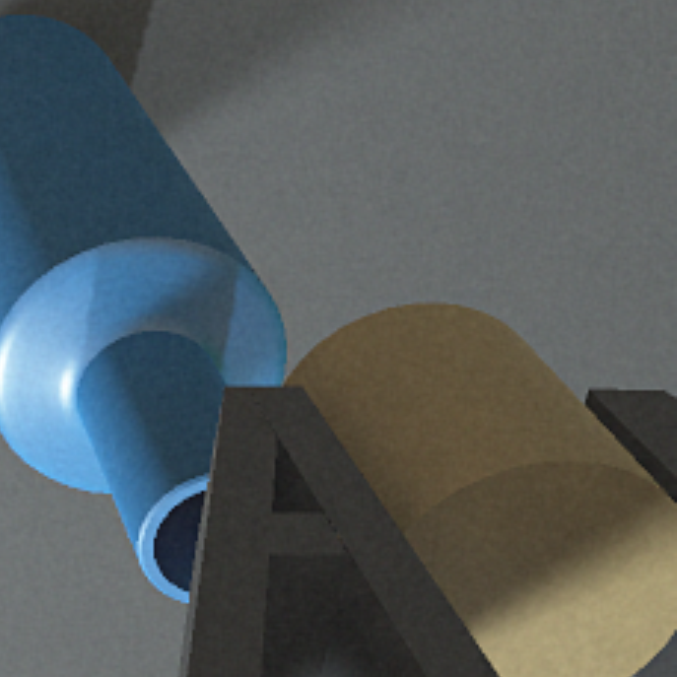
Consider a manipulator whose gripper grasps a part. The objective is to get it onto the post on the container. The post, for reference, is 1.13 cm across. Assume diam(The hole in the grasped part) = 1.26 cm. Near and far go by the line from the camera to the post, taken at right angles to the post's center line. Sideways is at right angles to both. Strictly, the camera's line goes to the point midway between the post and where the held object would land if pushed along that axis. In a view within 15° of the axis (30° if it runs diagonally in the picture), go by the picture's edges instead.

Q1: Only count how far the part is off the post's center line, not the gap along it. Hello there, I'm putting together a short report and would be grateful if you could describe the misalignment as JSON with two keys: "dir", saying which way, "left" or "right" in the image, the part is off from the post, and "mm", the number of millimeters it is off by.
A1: {"dir": "right", "mm": 14.0}
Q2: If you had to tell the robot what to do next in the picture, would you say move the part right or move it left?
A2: I'd say move it left.
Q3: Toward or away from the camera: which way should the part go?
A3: Away from the camera
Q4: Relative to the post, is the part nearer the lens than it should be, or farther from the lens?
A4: Nearer
